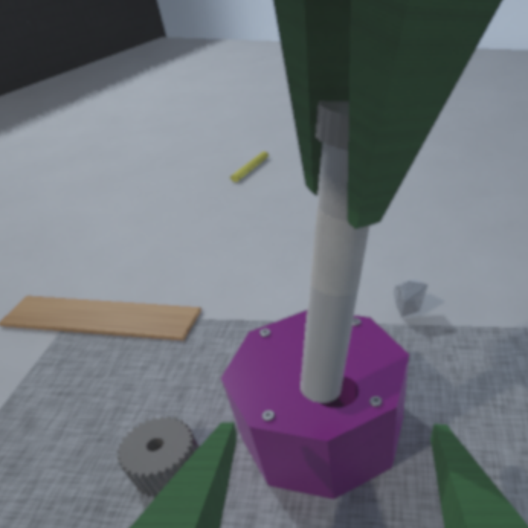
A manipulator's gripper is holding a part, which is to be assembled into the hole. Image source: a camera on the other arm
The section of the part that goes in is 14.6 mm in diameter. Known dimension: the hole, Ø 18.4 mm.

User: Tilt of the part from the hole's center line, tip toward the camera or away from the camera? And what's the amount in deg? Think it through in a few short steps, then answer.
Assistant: If it were straight, the part would be seen about 44° from end-on
It's seen about 48° from end-on
Its tail end leans 48 - 44 = 4° away from the camera, so its tip points toward the camera
Answer: toward, 4°
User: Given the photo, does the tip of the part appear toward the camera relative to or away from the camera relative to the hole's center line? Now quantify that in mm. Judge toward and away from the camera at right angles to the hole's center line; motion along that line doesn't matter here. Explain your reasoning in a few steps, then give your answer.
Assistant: Tip at (320, 390), hole at (336, 391)
Gap along the axis ≈ 13.8 mm
Pushed straight in, it lands at (323, 414)
Its miss has a component of 22.0 px toward the camera
Scale that way ≈ 1.87 px/mm
Offset = 22.0 / 1.87 = 11.8 mm
Answer: toward, 11.8 mm
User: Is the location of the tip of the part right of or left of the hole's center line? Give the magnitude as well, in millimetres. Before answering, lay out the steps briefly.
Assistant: Tip at (320, 390), hole at (336, 391)
Gap along the axis ≈ 13.8 mm
Pushed straight in, it lands at (323, 414)
Its miss has a component of 15.4 px left
Scale that way ≈ 2.52 px/mm
Offset = 15.4 / 2.52 = 6.1 mm
Answer: left, 6.1 mm
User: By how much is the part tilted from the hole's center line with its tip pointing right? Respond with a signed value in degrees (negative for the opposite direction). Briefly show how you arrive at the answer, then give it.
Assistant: Tip at (320, 390)
50 mm back along its center line: (337, 261)
If it were straight, that would be at (306, 267)
The difference has a component of 32.0 px right
At about 3.53 px/mm, that's 32.0 / 3.53 = 9.1 mm
Its tail end leans asin(9.1 / 50) = 10° that way, so its tip points left
Answer: -10
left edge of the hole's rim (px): (313, 393)
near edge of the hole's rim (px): (338, 408)
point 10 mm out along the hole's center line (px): (335, 373)
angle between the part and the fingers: 6°
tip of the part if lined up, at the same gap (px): (334, 366)
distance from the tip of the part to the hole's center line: 13.3 mm
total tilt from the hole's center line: 11°
